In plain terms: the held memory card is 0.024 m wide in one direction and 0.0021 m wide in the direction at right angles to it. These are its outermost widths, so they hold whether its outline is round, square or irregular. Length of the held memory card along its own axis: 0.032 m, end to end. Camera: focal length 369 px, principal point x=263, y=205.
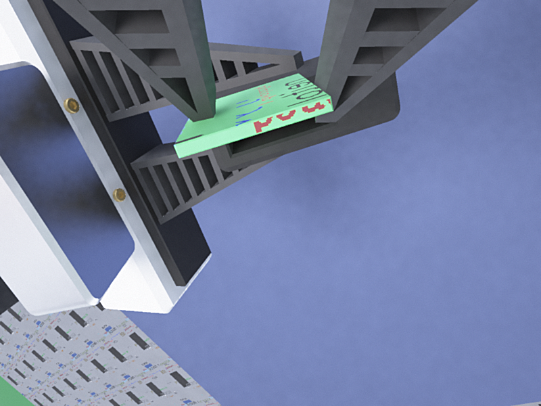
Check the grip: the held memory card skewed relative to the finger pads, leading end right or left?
left
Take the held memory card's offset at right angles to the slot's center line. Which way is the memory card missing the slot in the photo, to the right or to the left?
It's missing it to the left.
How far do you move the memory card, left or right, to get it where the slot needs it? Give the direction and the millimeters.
8 mm right
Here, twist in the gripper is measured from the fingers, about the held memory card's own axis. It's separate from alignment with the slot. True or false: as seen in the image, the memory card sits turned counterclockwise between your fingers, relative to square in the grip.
True
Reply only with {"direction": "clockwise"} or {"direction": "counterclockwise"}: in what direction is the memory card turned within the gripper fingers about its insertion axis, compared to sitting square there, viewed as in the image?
{"direction": "counterclockwise"}
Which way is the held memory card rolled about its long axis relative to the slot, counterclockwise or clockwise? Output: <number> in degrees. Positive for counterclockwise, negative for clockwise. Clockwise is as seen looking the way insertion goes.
-0.8
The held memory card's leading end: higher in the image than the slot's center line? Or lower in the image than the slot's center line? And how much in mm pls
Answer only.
higher, 9 mm
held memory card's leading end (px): x=248, y=94
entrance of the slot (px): x=280, y=131
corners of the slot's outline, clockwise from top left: x=227, y=141, x=331, y=107, x=334, y=122, x=232, y=155
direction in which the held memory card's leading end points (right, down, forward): [-0.06, -0.43, 0.90]
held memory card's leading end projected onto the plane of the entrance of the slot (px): x=247, y=93
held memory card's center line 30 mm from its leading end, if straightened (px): x=252, y=125
